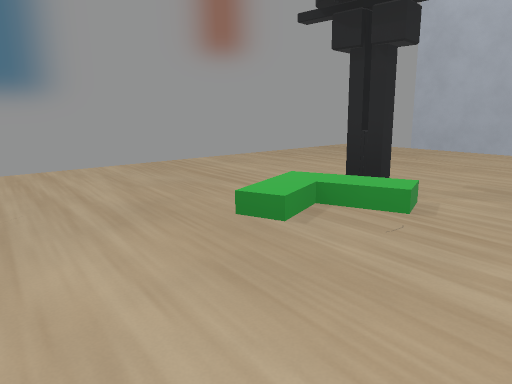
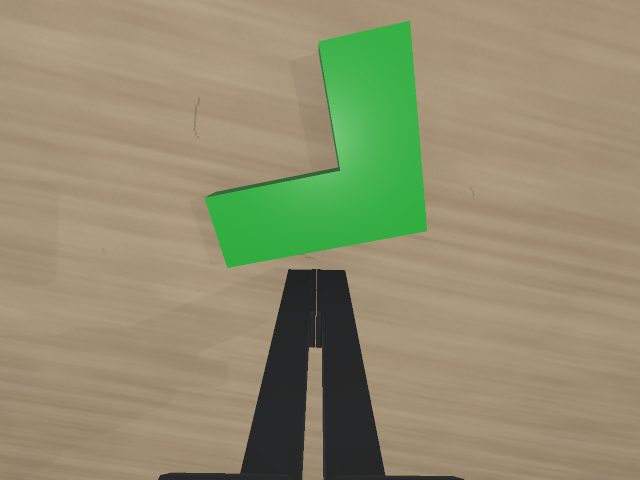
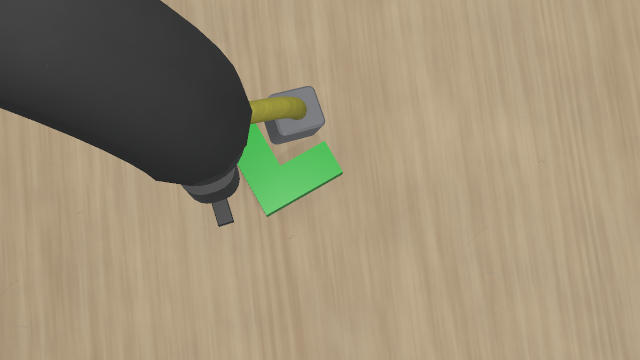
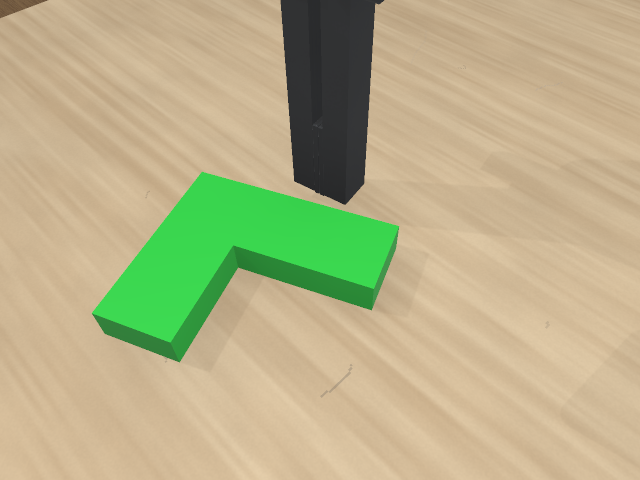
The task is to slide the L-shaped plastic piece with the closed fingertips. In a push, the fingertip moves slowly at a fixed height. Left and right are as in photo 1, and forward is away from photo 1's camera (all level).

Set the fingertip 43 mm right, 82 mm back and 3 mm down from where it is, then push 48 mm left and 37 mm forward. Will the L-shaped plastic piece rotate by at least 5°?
No.

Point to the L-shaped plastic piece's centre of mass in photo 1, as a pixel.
(321, 191)
